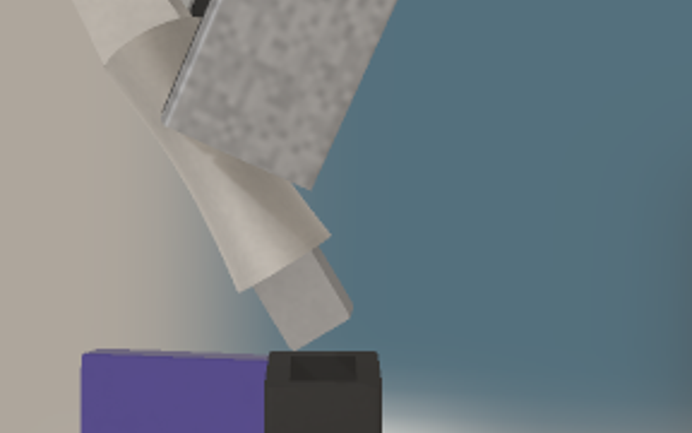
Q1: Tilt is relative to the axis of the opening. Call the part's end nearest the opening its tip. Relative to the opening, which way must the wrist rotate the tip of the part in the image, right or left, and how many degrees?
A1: Left, 31 degrees
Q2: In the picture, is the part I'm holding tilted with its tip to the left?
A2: No
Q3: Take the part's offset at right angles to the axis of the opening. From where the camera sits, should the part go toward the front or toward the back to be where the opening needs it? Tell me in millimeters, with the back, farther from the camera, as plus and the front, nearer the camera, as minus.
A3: +3.7 mm
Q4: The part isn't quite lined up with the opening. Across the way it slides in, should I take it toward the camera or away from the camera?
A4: away
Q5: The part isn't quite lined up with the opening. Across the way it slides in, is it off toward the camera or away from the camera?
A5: toward
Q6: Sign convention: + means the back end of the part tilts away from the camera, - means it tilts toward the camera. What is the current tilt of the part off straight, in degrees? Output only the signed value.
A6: +7
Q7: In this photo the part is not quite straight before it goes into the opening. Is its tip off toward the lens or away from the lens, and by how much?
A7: Toward the lens, 7°
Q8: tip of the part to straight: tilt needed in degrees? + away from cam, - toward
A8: +7°
